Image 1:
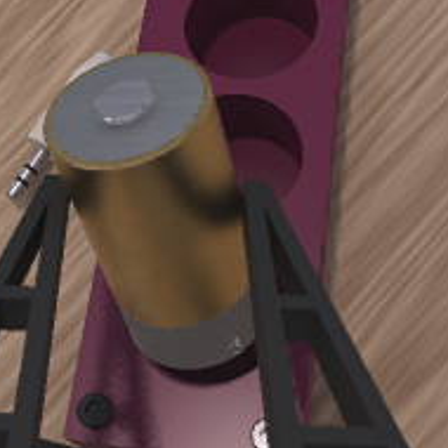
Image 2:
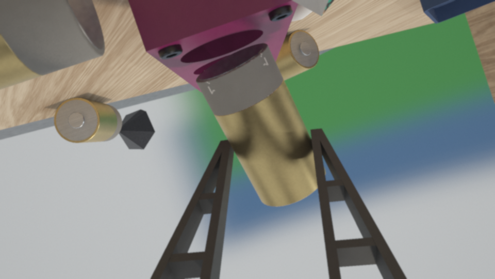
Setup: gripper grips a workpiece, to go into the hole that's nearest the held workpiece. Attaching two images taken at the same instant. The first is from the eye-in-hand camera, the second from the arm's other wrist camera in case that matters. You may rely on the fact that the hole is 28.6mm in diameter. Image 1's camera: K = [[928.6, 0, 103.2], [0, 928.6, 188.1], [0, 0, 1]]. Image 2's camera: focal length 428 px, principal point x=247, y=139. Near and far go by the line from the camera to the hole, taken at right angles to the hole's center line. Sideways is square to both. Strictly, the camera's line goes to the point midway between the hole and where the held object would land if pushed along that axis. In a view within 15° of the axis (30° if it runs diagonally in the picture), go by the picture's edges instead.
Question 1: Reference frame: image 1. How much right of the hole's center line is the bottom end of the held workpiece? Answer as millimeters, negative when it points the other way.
-2.2
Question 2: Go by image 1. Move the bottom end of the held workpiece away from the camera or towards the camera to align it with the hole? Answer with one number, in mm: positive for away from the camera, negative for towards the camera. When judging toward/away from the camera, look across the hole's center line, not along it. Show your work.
Image 1: tip at x=197, y=310, hole at x=209, y=308
Image 2: tip at x=230, y=61, hole at x=222, y=47
Let g be the gap along the axis, d the offset away from image 1's camera, and s the offset to the right in image 1
s ≈ -2.2 mm
In image 1 it looks 0.5 mm out along the axis: 0.31 g + 0.95 d + 0.02 s = 0.5
In image 2 it looks 5.2 mm out along the axis: 0.98 g + 0.17 d + 0.1 s = 5.2
Solving: g = 5.8 mm, d = -1.3 mm
Final answer: +1.3
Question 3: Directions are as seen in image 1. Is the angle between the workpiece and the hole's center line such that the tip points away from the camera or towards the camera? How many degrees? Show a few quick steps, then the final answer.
Tip at x=197, y=310
50 mm back along its center line: x=124, y=105
If it were straight, that would be at x=148, y=205
The difference has a component of 111.8 px away from the camera
At about 6.21 px/mm, that's 111.8 / 6.21 = 18.0 mm
Its rear end leans asin(18.0 / 50) = 21° that way, so its tip points towards the camera
Final answer: 21° towards
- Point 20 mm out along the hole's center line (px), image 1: x=195, y=274
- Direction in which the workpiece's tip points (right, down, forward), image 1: [0.28, 0.69, 0.66]
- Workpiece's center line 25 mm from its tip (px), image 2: x=263, y=126
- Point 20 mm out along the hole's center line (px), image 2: x=241, y=105
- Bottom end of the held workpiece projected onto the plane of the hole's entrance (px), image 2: x=224, y=44
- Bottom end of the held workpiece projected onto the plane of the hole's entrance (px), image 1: x=202, y=319
